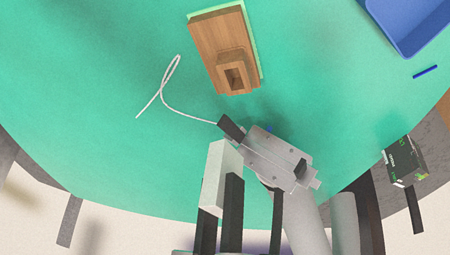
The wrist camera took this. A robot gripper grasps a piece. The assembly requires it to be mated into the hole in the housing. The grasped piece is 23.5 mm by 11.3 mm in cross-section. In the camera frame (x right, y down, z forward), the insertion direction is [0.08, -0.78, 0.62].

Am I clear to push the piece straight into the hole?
Not yet. Swing the piece's rear end 2° right, pivoting on its leading end. Twist it 16° clockwise, as seen from its rear end. Move the piece 1.5 mm right and 4.4 mm to the far side. Then guide it straight in.

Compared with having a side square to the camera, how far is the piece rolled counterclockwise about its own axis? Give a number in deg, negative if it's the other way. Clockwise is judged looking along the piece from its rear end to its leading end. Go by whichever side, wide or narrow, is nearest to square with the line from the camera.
36
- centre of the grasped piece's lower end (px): (227, 150)
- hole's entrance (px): (234, 79)
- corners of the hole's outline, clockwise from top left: (223, 70), (238, 67), (244, 88), (231, 91)
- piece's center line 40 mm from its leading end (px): (219, 209)
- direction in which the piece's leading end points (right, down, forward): [0.12, -0.77, 0.63]
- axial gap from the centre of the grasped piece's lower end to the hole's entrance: 77.0 mm
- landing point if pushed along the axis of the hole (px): (233, 75)
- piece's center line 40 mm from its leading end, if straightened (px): (222, 210)
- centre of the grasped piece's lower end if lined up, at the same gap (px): (229, 154)
